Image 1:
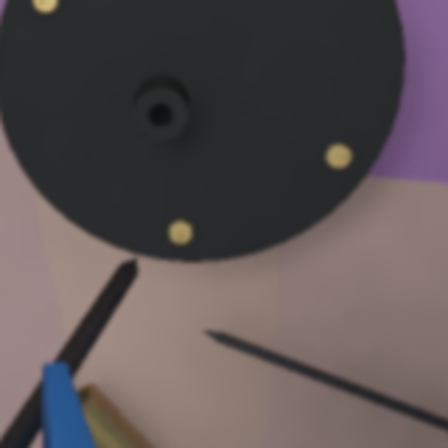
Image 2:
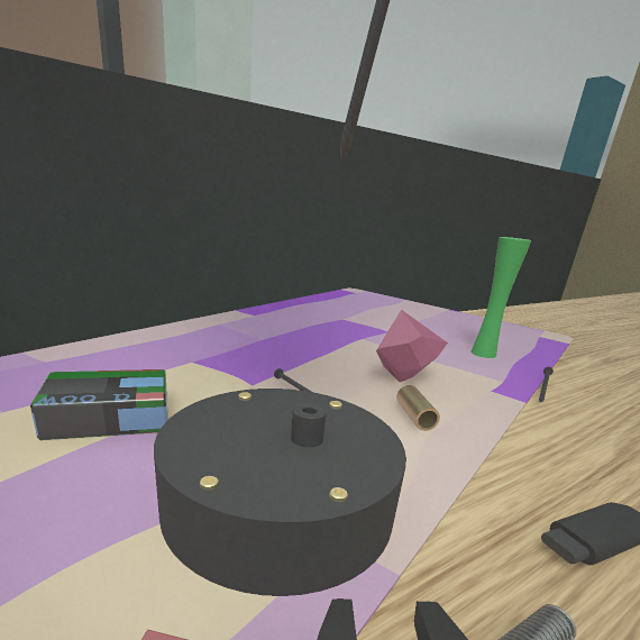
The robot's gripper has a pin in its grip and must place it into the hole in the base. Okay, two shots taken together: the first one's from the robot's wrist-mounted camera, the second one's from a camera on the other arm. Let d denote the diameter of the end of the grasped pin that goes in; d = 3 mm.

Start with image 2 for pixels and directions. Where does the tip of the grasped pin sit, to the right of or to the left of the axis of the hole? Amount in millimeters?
1.9 mm right
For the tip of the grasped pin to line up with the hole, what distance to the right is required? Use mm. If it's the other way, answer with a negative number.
-1.9
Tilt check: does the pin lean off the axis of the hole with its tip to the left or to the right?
left
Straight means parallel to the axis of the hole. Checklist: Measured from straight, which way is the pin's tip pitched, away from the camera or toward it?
The tip is pitched 7° away from the camera.
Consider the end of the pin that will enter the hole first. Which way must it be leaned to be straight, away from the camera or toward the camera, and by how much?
Toward the camera, 7°
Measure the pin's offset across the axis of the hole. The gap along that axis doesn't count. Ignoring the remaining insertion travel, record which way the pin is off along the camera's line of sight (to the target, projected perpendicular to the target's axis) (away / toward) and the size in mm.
Toward, 1.9 mm
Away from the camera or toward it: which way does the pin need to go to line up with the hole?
away
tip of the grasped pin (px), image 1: [135, 259]
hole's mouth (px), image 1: [160, 116]
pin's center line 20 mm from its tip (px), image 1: [96, 319]
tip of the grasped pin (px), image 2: [340, 163]
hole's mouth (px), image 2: [309, 409]
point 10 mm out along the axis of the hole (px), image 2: [312, 382]
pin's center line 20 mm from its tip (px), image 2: [364, 69]
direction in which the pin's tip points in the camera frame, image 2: [-0.26, 0.81, 0.53]
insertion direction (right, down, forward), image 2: [-0.09, 0.90, 0.43]
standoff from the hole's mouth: 73.5 mm
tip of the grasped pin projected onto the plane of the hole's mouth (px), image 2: [315, 412]
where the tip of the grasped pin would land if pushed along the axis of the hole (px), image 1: [147, 112]
